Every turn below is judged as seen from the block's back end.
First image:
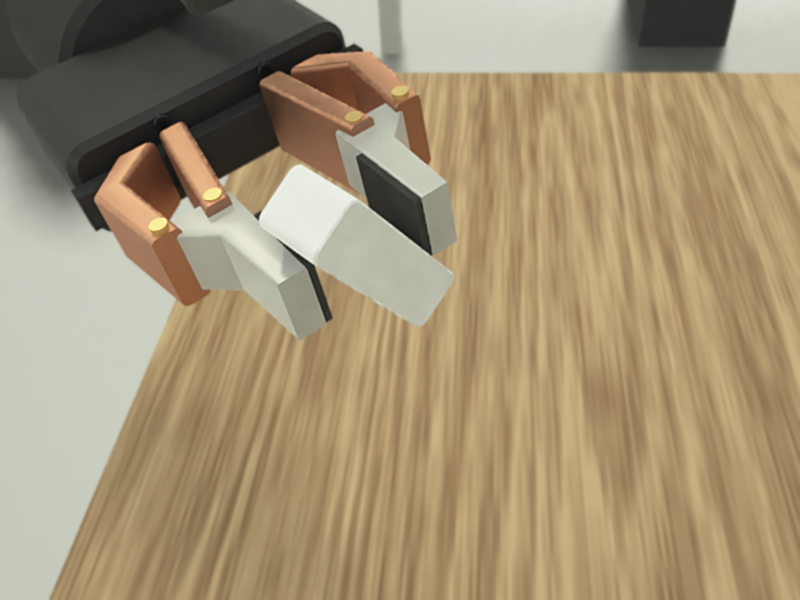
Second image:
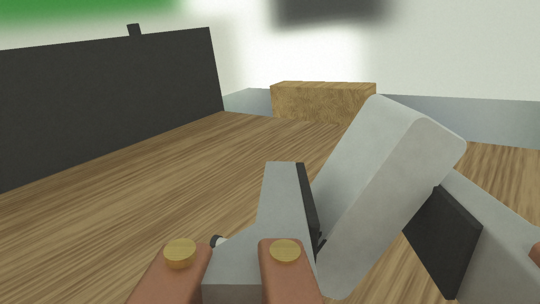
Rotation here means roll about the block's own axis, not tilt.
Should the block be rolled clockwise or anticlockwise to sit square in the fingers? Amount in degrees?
28° anticlockwise
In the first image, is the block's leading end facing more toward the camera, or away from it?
toward
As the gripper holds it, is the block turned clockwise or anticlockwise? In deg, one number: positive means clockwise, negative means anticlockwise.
+28
